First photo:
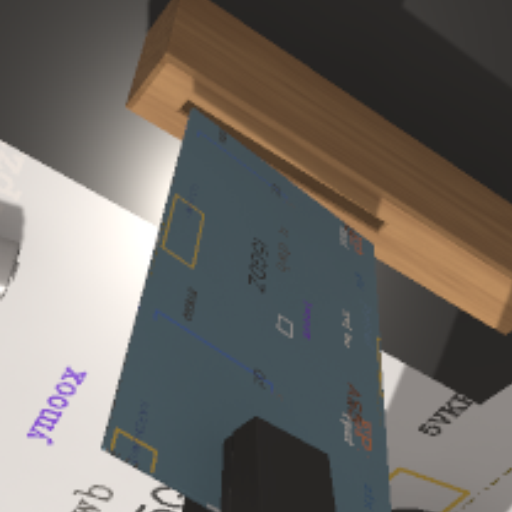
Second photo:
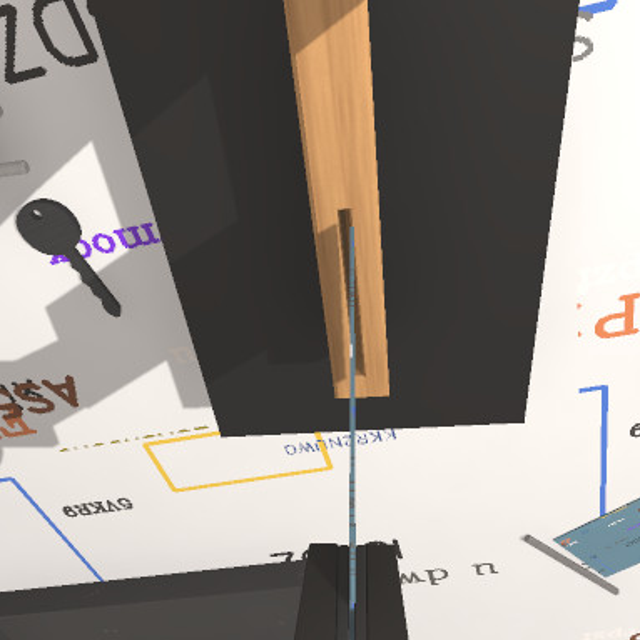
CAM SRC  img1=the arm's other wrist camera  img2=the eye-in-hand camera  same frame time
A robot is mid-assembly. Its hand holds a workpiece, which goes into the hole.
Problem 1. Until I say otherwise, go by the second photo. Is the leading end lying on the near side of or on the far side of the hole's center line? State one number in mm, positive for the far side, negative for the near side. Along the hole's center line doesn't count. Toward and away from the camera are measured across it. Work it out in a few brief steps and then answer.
The second photo: leading end at [351, 311], hole at [351, 302]
The first photo: leading end at [286, 179], hole at [287, 169]
Let g be the gap along the axis, d the offset away from the second photo's camera, and s the offset to the right in the second photo
s ≈ 0.0 mm
In the second photo it looks 2.6 mm out along the axis: 0.59 g + 0.81 d = 2.6
In the first photo it looks 2.3 mm out along the axis: 0.59 g - 0.54 d + 0.6 s = 2.3
Solving: g = 4.1 mm, d = 0.2 mm
Answer: +0.2
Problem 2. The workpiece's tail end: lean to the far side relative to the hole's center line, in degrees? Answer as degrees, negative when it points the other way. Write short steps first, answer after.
Leading end at [351, 311]
50 mm back along its center line: [351, 460]
If it were straight, that would be at [350, 453]
The difference has a component of 7.2 px to the far side
At about 3.08 px/mm, that's 7.2 / 3.08 = 2.3 mm
Its tail end leans asin(2.3 / 50) = 3° that way, so its leading end points to the near side
Answer: +3
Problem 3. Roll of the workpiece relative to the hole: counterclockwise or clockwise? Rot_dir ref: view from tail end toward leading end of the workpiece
clockwise
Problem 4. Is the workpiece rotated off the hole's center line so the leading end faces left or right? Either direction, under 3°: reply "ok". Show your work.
Leading end at [351, 311]
50 mm back along its center line: [351, 460]
If it were straight, that would be at [350, 453]
The difference has a component of 1.1 px right
At about 4.69 px/mm, that's 1.1 / 4.69 = 0.2 mm
Its tail end leans asin(0.2 / 50) = 0° that way
Answer: ok
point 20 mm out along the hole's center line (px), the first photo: [286, 226]
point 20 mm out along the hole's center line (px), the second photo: [351, 349]
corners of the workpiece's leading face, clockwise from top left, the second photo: [350, 230], [354, 230], [353, 378], [349, 378]
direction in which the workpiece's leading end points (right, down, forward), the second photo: [0.01, -0.68, 0.73]
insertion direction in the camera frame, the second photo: [0.01, -0.65, 0.76]
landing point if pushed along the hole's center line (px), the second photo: [351, 302]
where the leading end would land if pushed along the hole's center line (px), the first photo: [286, 169]
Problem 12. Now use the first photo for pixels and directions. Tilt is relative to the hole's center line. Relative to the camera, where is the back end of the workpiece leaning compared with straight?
Toward the camera
